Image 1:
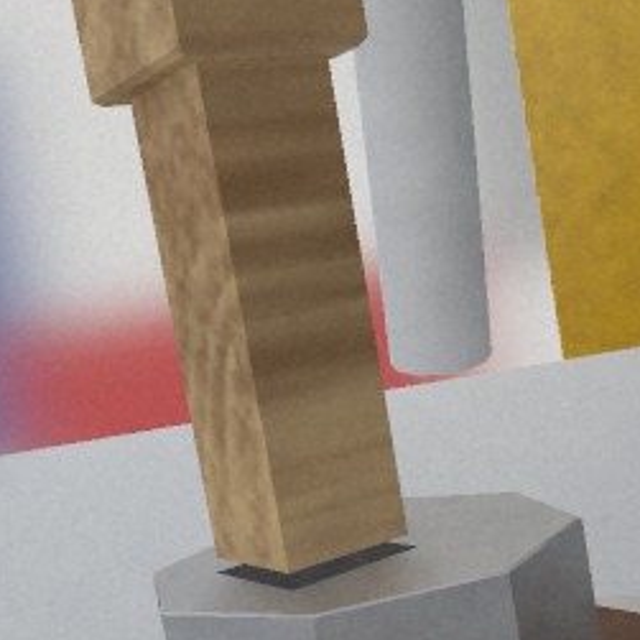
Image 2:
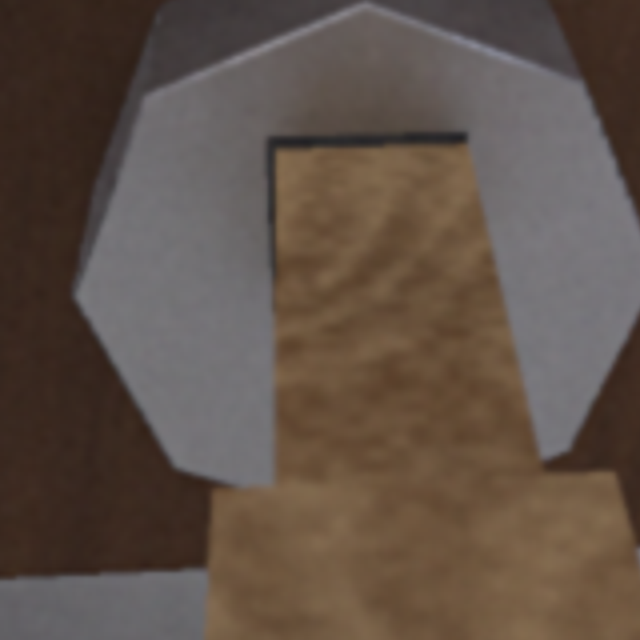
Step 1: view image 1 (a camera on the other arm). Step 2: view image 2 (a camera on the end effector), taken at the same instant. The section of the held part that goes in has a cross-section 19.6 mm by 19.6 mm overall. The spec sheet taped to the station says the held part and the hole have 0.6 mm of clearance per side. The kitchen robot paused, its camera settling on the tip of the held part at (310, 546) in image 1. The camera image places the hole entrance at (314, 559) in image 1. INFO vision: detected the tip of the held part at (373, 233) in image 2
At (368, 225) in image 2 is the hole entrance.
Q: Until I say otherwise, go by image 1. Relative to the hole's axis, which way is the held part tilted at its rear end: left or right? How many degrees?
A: 1 degree right

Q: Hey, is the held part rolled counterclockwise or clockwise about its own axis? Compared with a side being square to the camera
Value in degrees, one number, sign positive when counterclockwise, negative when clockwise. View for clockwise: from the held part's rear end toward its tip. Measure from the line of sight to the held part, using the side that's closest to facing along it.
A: +31

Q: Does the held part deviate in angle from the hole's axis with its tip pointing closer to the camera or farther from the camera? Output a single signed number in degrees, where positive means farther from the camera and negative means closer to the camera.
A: 0
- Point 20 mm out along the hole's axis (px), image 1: (288, 420)
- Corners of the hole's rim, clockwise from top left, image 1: (215, 572), (333, 534), (418, 546), (292, 591)
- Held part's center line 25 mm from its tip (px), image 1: (279, 370)
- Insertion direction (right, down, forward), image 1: [0.19, 0.97, 0.13]
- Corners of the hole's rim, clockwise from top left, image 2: (265, 137), (467, 131), (465, 308), (273, 316)
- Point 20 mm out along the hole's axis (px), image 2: (378, 316)
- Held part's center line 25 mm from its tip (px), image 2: (386, 354)
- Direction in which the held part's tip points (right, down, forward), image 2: [-0.08, -0.47, 0.88]
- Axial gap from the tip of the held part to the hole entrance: 2 mm
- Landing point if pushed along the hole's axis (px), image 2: (372, 225)
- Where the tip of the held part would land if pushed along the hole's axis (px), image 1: (313, 559)
